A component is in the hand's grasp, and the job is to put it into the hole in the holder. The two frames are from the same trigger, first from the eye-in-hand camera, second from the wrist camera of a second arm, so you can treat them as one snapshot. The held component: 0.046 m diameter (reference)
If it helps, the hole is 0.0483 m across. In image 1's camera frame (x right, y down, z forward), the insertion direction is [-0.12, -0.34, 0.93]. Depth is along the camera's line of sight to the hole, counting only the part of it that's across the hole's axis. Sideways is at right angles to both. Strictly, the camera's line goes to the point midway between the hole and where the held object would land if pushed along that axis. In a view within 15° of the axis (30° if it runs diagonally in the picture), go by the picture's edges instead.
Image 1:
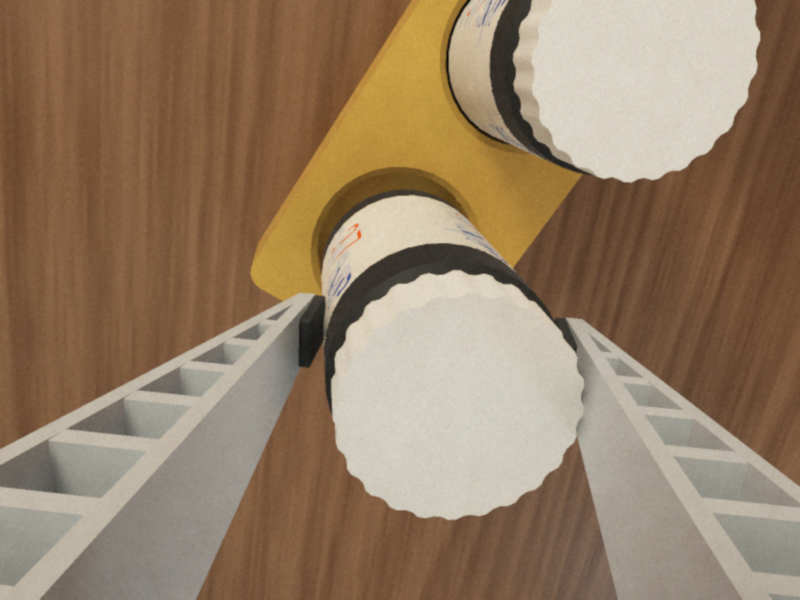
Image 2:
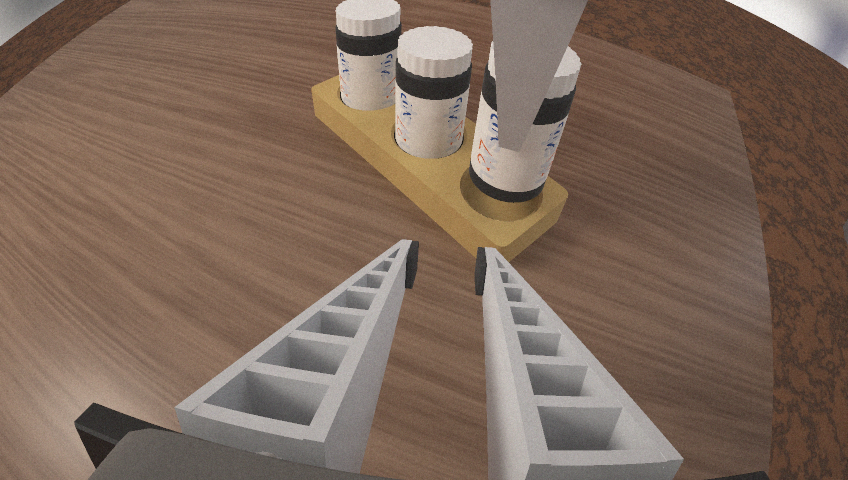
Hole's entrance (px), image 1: [397, 253]
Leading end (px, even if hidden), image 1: [401, 267]
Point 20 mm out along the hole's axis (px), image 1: [405, 273]
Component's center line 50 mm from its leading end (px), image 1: [429, 335]
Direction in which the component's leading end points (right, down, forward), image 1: [-0.12, -0.34, 0.93]
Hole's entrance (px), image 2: [501, 188]
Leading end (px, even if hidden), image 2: [506, 176]
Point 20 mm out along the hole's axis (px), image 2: [507, 165]
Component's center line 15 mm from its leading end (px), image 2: [511, 157]
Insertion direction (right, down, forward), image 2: [-0.04, 0.59, 0.80]
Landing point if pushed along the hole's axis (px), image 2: [503, 188]
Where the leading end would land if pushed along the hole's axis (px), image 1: [397, 256]
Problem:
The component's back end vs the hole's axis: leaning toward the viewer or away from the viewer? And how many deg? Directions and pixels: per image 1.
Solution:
0°
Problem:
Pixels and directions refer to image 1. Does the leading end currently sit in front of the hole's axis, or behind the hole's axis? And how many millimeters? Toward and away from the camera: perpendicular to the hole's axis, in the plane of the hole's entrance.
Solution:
Behind, 1 mm
